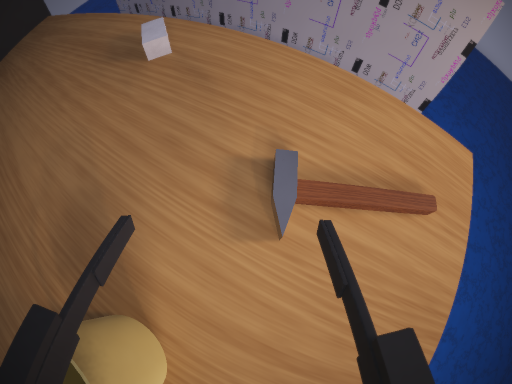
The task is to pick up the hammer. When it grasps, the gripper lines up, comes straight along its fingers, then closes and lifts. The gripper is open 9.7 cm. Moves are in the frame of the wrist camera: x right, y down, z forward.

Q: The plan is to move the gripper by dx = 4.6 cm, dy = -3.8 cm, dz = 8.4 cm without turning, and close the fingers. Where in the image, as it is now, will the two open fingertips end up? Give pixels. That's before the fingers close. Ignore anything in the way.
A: (232, 166) and (342, 169)

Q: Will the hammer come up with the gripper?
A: No
